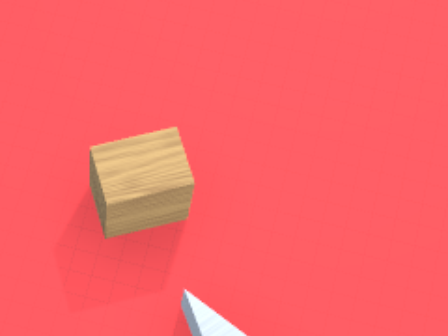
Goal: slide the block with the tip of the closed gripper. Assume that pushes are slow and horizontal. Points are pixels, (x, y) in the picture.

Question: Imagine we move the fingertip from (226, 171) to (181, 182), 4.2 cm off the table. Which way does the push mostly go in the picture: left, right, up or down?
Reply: left

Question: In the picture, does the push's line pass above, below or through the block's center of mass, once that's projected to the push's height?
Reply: Below it

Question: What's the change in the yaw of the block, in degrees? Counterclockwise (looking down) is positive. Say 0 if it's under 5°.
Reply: -21
